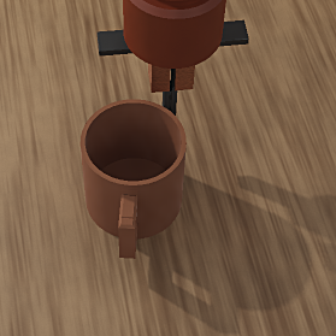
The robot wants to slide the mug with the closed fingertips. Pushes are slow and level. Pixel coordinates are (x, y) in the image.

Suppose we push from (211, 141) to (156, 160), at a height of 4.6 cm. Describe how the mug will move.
It slides along with almost no turn.
